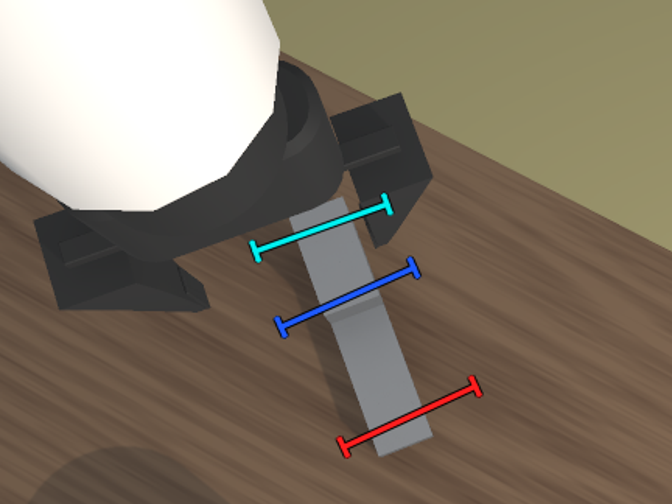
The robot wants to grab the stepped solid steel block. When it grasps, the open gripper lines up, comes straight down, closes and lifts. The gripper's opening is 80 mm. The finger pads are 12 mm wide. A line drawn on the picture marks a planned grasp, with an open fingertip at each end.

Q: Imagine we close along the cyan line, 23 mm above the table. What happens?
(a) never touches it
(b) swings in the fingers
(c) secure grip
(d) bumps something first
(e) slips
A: b
